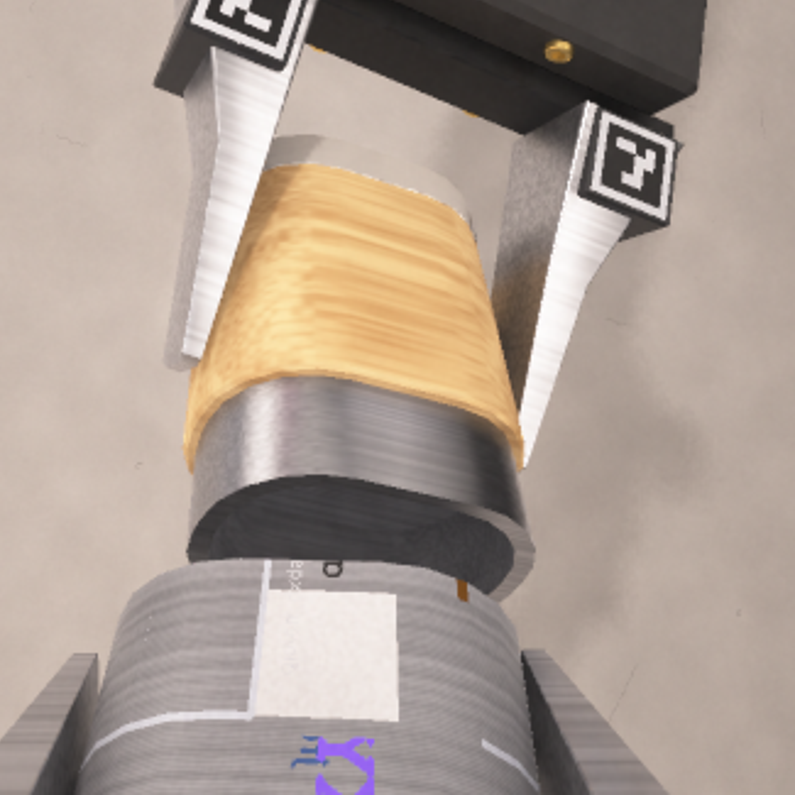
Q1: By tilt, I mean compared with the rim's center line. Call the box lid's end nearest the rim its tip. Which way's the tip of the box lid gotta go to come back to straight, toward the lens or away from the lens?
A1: Toward
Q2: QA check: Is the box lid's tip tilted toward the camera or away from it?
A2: The tip is tilted 7° away from the camera.
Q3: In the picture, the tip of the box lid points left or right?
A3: right
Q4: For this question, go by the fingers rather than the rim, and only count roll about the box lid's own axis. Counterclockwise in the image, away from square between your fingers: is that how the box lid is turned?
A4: Yes
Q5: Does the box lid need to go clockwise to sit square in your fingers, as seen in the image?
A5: Yes
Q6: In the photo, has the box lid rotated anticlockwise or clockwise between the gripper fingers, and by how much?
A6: It has rotated 3° anticlockwise between the fingers.
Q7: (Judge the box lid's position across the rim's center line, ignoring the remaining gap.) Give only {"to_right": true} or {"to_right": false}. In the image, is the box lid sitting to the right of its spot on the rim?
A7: {"to_right": false}
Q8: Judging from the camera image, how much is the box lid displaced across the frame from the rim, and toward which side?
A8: 6.4 mm toward the left
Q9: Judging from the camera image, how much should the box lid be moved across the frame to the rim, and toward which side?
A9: 6.4 mm toward the right
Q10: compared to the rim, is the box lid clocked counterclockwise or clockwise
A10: counterclockwise
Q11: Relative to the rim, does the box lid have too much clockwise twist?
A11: No.
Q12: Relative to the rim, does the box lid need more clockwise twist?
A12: Yes.
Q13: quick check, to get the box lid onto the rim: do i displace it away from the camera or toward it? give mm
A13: toward the camera, 4.9 mm
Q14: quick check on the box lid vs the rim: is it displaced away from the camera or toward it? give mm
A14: away from the camera, 4.9 mm
